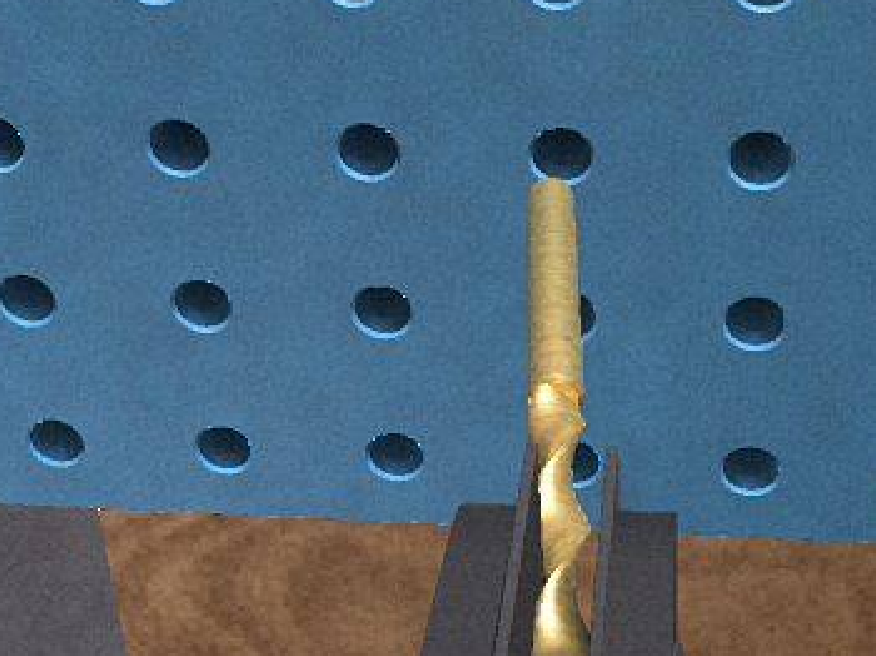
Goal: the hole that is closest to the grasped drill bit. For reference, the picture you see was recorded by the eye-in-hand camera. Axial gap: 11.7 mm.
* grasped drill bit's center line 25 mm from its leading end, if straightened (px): (523, 355)
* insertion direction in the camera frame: [0.09, -0.42, 0.90]
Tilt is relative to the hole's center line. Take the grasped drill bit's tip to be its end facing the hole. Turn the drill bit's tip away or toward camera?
toward
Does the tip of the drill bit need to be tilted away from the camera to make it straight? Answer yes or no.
no
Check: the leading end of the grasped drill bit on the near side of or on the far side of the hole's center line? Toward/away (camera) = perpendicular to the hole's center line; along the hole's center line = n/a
near side
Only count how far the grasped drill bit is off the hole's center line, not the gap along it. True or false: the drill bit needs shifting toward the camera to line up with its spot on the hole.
False
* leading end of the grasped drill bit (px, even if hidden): (550, 195)
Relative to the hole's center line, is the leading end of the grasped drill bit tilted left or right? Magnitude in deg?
5.9 deg left
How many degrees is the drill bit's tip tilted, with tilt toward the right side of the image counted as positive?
-5.9°
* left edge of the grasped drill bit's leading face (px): (532, 193)
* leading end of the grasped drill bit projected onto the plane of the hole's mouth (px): (560, 135)
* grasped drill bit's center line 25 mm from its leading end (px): (554, 352)
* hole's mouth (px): (561, 156)
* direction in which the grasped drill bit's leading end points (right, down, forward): [-0.01, -0.41, 0.91]
